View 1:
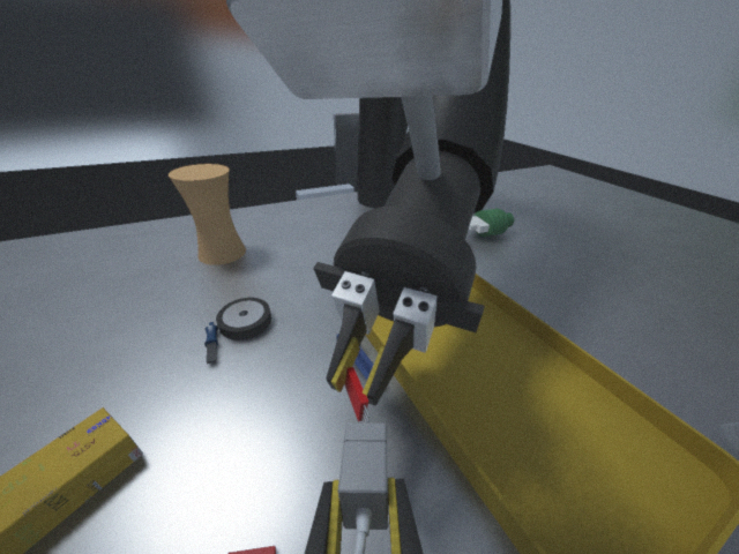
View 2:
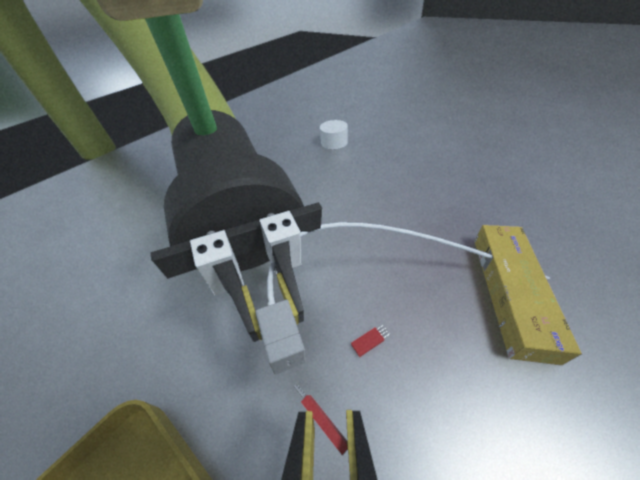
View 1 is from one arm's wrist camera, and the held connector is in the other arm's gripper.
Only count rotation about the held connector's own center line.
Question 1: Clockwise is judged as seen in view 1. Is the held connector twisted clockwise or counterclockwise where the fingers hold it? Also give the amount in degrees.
clockwise, 2°
